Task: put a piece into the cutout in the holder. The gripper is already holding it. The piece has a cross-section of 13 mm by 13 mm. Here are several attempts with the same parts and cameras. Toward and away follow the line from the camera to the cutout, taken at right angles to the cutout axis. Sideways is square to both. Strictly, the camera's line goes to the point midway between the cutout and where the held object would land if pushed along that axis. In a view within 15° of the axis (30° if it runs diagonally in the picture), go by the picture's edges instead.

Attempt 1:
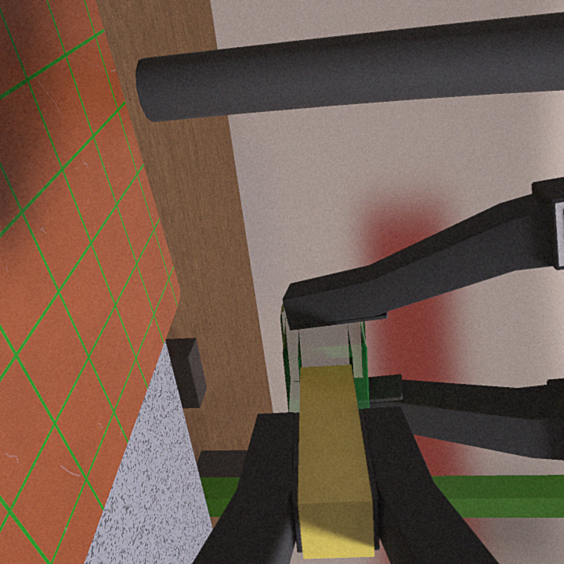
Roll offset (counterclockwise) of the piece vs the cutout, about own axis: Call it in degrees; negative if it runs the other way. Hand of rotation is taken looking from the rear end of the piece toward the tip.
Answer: 0
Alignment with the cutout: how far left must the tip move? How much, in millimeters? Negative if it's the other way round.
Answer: 0.0
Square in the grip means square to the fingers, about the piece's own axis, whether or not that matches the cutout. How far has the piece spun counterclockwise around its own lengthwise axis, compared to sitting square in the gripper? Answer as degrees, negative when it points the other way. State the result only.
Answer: 0
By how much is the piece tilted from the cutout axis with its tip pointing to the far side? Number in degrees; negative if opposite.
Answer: 0
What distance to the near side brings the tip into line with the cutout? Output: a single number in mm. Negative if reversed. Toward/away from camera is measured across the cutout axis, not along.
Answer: 0.0
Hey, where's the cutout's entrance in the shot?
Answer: (326, 382)

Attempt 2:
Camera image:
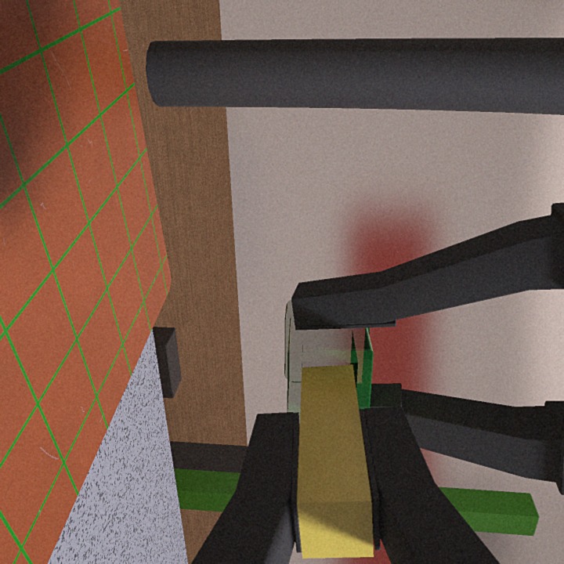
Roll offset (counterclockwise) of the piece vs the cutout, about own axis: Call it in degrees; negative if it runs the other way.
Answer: 5
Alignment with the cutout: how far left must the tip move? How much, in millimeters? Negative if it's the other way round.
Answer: -0.2
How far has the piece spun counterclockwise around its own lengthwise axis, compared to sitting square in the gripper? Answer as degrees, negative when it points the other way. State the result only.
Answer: 0
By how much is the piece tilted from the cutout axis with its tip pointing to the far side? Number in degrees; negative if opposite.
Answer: 0
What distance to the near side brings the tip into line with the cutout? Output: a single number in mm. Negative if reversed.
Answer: 0.1
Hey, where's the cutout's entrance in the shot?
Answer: (329, 386)

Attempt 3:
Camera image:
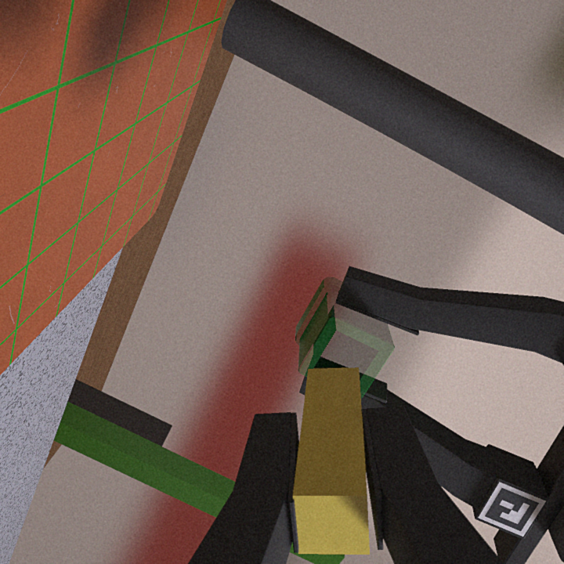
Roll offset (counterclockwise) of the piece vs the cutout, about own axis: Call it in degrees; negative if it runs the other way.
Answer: 32
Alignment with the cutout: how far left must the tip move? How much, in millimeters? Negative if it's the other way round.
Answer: -3.9
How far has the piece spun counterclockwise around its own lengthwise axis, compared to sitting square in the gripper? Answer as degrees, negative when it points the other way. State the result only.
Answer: 0
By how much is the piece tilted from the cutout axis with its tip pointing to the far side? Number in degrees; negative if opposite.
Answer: 2
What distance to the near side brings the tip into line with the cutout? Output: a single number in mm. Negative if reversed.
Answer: -2.9
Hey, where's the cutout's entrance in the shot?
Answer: (345, 359)

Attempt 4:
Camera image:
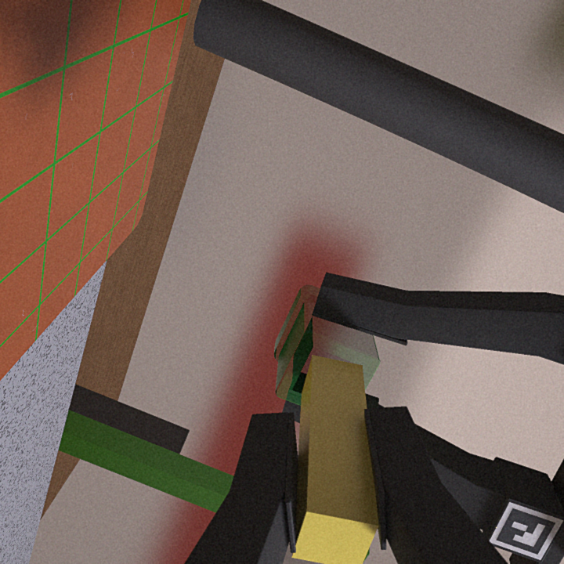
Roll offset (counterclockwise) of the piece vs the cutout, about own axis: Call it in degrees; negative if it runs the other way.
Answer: 11
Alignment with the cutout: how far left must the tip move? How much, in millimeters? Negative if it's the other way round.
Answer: 1.1
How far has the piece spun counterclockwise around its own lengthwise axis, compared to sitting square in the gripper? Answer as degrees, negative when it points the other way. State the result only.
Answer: -16
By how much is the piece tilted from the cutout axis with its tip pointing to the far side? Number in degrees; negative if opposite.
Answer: -6
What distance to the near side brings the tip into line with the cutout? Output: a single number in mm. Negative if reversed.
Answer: -1.7
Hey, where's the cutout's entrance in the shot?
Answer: (326, 378)

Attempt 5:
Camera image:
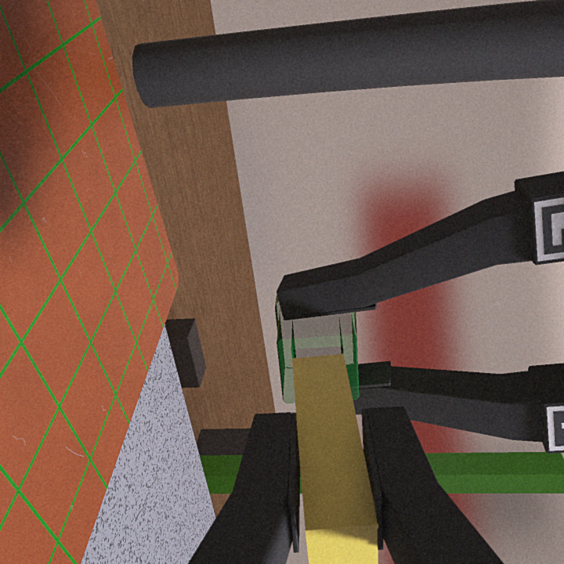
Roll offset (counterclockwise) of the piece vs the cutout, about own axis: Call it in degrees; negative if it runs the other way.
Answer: 0
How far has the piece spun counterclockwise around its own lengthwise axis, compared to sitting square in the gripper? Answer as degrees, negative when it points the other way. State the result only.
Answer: 0
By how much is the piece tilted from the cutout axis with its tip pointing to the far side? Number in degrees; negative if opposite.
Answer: -9
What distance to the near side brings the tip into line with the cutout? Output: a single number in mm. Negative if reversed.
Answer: -5.2
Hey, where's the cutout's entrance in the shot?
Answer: (318, 370)

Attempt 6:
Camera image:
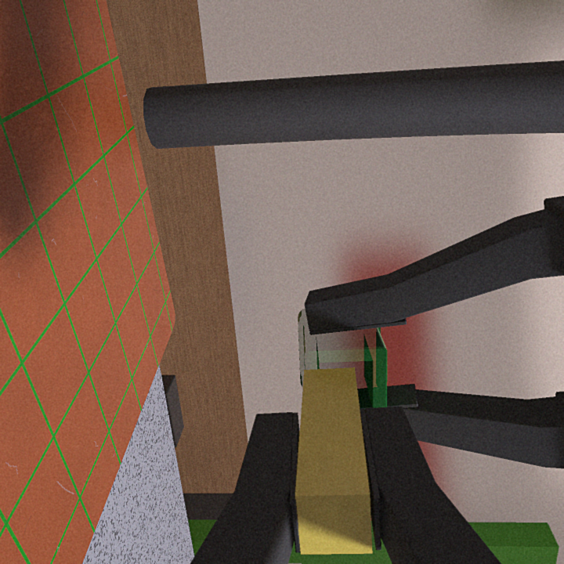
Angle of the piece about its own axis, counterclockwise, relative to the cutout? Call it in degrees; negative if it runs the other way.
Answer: 2
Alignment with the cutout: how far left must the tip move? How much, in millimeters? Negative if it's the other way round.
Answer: -4.3
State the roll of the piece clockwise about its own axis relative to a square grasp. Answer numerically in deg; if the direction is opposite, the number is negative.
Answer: 0
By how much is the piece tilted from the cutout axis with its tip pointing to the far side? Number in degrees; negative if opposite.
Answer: -1
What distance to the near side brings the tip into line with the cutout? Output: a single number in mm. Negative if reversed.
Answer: -1.9
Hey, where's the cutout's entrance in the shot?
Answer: (346, 385)

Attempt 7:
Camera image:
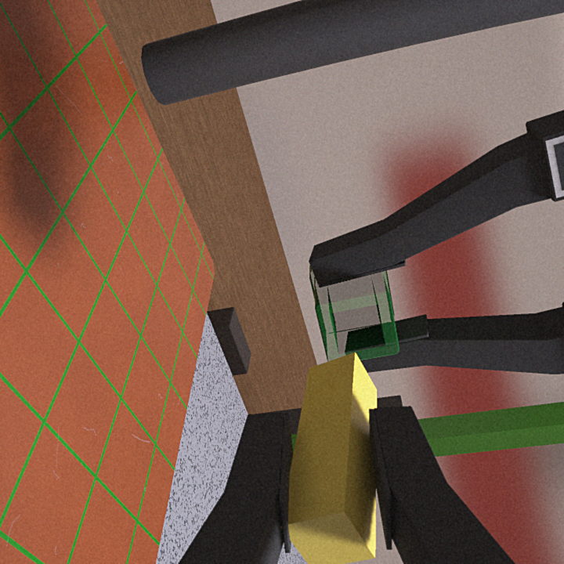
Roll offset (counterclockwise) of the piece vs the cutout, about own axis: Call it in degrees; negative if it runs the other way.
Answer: 15
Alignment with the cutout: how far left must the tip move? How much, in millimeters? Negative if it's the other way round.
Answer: -5.8
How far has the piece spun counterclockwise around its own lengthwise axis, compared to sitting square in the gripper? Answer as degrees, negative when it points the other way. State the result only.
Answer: 24
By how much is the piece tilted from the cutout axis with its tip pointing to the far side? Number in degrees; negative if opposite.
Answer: -2
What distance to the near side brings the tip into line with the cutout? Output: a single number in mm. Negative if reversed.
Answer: 0.1
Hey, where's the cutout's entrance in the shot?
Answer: (357, 329)

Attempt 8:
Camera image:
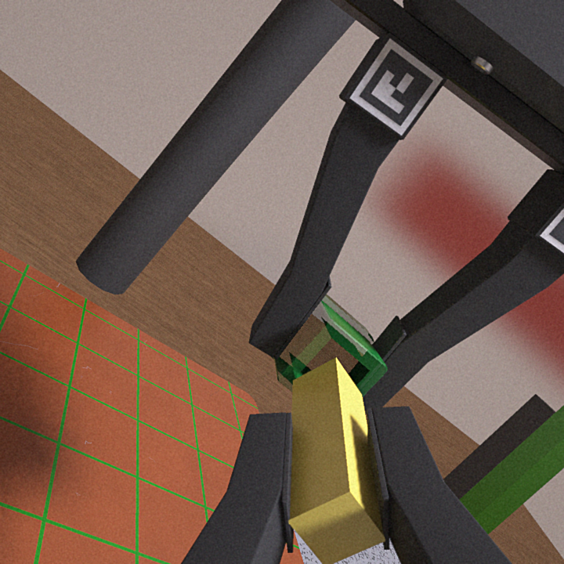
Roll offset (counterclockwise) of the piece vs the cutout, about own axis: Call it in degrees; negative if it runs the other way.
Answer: -15
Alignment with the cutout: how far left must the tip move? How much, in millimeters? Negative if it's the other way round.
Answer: -2.7
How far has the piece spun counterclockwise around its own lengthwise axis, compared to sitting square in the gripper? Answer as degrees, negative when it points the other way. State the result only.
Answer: 28
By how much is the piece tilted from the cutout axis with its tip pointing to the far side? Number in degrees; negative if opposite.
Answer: -5
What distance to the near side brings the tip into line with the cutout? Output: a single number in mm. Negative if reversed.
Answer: 1.3
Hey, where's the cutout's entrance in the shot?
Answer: (332, 374)
